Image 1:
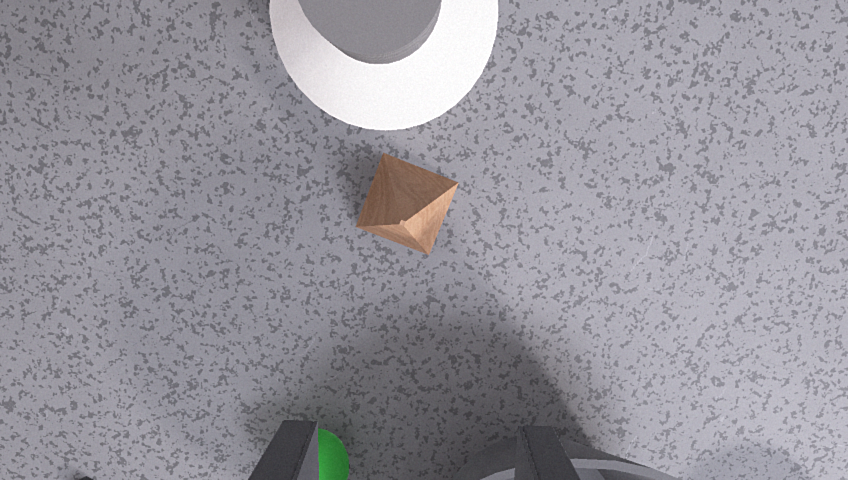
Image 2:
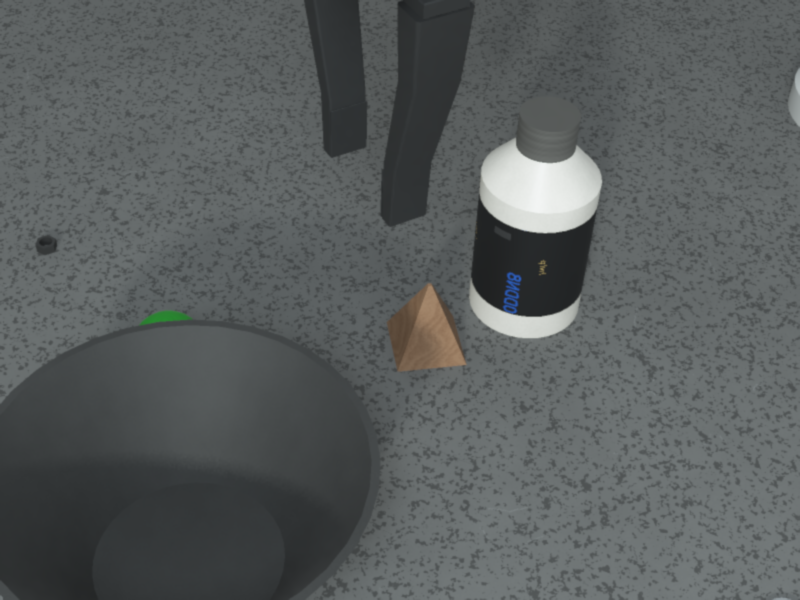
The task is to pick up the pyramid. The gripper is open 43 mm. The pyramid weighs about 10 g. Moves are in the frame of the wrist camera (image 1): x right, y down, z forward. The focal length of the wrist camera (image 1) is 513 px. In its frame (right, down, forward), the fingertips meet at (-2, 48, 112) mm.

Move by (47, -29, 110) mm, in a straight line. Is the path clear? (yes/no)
yes

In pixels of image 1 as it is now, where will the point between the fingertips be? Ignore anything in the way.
(528, 283)

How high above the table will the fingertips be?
7 mm

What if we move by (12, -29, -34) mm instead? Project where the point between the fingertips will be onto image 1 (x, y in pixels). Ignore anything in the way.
(494, 360)

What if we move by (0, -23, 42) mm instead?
(418, 321)

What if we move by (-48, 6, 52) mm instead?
(269, 408)
